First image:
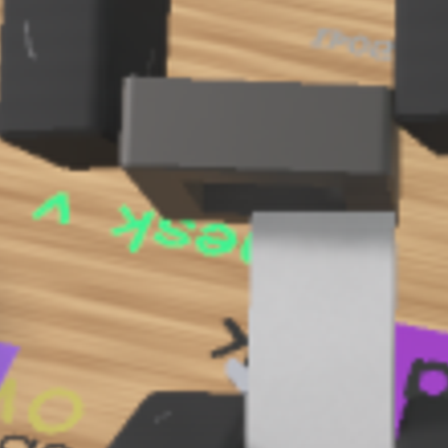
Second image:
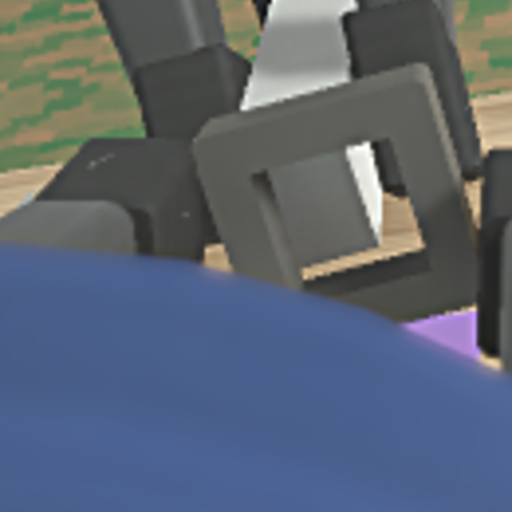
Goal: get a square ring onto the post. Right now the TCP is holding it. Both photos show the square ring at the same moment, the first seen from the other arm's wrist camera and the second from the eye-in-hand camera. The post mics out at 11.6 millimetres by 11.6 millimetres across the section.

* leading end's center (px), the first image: (268,200)
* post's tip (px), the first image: (327,231)
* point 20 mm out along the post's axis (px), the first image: (330,9)
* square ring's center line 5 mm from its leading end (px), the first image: (271,142)
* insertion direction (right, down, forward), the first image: [0.00, 0.99, -0.17]
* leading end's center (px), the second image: (348,199)
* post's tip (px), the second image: (302,210)
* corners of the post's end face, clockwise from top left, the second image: (222,172), (341,138), (379,246), (264,280)
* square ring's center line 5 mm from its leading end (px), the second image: (343,215)
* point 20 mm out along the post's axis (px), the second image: (288,301)
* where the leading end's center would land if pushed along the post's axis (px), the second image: (349,189)
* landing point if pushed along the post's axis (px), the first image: (268,229)
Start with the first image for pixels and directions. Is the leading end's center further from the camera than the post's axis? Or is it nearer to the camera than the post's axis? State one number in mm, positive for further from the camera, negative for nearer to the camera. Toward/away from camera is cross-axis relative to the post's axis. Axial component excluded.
-0.3
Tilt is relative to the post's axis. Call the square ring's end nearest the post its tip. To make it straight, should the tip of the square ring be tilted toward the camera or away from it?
The tip should be tilted 6° toward the camera.
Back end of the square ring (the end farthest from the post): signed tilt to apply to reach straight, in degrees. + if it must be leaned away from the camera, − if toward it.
6°
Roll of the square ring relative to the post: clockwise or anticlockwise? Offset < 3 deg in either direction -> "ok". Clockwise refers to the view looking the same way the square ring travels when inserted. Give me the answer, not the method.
ok
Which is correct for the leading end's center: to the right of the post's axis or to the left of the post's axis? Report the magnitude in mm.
left, 5.0 mm
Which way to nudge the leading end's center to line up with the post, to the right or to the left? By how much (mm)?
right, 5.0 mm
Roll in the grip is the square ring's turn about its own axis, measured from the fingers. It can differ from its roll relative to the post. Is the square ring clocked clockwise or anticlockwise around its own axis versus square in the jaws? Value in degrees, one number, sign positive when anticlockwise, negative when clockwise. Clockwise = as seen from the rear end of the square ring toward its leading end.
17
